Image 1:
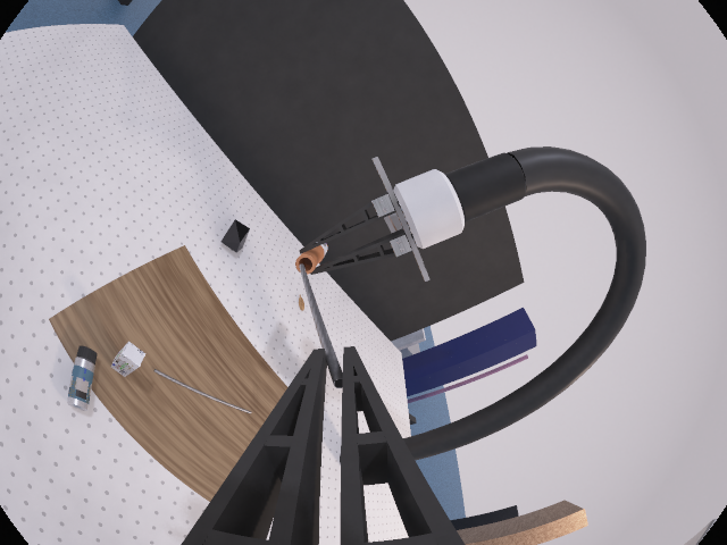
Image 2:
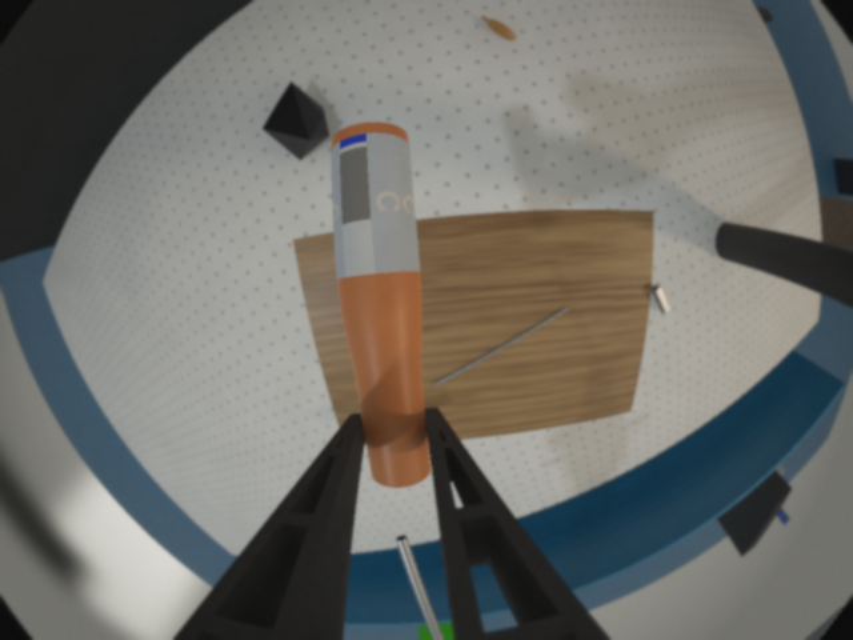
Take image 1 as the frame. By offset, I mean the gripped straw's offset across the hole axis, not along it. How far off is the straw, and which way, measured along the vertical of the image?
5 mm toward the top
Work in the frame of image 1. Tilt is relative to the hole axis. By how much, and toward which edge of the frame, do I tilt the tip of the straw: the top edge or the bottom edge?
2° toward the bottom edge
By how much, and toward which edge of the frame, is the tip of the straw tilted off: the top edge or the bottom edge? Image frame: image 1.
2° toward the top edge
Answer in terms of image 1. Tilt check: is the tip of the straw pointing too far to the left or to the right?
left
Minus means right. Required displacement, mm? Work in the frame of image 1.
2 mm
